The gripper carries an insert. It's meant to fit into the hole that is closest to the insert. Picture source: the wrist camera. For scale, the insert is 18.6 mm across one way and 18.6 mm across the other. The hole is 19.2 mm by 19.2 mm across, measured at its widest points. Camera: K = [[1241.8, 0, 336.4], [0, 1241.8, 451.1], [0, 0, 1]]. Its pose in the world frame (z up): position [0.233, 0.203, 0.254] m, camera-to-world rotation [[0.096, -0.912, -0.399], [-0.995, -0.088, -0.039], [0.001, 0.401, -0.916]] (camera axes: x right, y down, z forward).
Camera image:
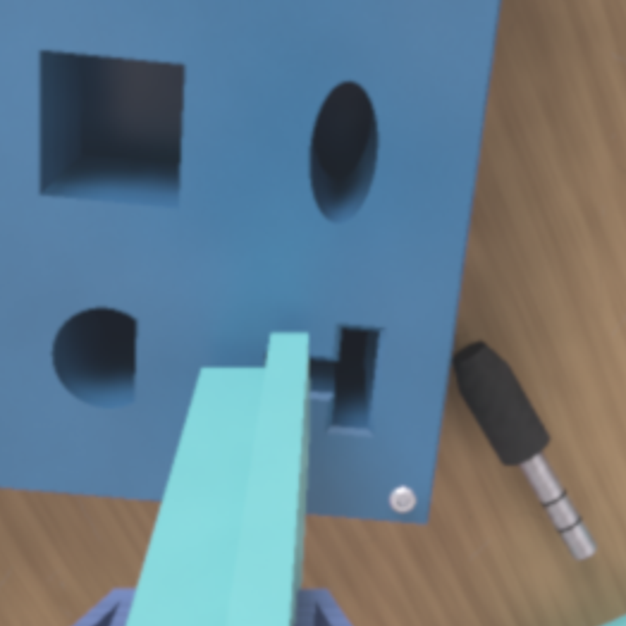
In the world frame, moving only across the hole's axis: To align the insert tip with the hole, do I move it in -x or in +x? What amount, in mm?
-x, 0.6 mm
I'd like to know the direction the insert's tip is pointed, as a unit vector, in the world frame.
[0.00, 0.00, -1.00]
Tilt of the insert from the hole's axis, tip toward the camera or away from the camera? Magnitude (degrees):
0.0°
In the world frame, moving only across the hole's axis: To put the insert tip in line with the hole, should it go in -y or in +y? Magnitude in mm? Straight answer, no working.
-y, 11.6 mm
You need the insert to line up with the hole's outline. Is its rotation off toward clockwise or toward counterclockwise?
It's off toward counterclockwise.
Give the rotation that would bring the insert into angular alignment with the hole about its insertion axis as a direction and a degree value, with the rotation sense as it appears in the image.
clockwise 5.5 deg
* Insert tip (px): [255, 382]
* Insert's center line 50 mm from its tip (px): [234, 508]
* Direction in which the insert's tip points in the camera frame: [0.00, -0.40, 0.92]
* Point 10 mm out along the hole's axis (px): [321, 398]
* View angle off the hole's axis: 20.3°
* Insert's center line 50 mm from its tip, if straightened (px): [234, 508]
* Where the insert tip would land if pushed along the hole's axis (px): [258, 369]
